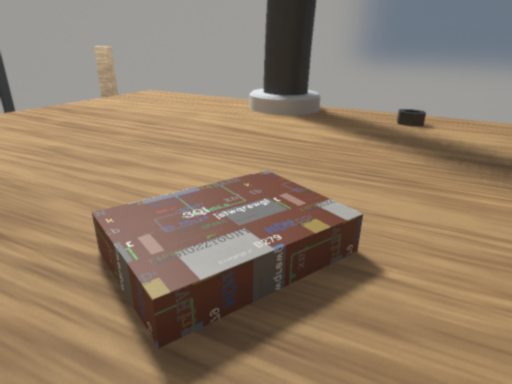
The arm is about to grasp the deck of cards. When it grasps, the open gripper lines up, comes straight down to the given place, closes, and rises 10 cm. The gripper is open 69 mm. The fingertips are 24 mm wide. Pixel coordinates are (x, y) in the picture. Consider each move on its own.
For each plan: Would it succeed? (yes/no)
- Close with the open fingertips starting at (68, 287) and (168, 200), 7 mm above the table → no
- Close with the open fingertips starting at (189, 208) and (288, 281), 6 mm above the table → yes
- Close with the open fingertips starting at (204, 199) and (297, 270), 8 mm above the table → yes
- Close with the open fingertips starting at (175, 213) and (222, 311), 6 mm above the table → no
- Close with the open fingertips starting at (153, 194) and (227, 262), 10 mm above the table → no
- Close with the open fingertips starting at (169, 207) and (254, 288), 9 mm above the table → yes
